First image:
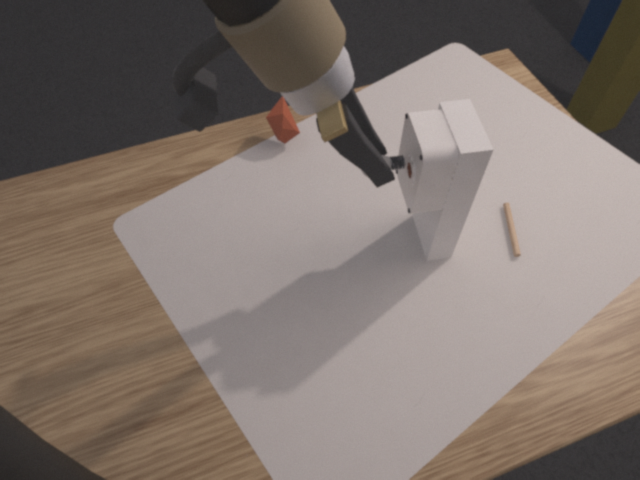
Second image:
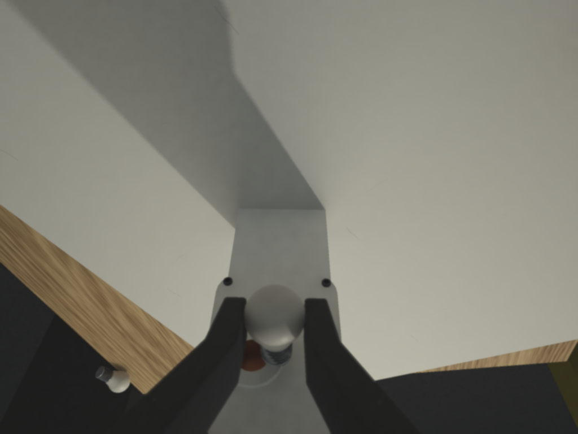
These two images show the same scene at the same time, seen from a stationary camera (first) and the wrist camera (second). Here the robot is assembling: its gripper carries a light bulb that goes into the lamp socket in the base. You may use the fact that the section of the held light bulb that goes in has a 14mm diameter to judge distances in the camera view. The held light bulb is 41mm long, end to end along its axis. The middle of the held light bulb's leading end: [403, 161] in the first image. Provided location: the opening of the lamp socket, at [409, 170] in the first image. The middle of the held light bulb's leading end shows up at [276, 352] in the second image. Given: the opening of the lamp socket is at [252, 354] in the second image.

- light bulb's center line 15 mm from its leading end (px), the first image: [388, 163]
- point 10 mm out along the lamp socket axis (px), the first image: [399, 171]
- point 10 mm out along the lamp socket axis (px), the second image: [251, 343]
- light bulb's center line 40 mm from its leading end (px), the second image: [274, 299]
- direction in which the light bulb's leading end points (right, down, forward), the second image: [0.00, 0.72, 0.69]
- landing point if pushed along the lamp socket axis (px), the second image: [276, 356]
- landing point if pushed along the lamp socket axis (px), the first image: [406, 161]
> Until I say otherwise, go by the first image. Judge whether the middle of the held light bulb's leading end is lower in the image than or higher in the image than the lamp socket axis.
higher
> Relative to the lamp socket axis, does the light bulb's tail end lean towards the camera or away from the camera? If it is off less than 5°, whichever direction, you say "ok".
ok
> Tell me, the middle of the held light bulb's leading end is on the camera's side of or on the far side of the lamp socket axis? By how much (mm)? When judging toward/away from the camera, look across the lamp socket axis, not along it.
far side, 7 mm
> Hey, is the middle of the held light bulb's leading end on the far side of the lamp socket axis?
yes
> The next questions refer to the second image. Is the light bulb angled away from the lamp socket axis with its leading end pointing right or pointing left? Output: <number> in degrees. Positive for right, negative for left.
1
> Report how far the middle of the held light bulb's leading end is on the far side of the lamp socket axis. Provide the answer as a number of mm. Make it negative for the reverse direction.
-2
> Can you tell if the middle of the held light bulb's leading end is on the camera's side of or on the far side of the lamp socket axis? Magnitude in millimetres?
camera's side, 2 mm
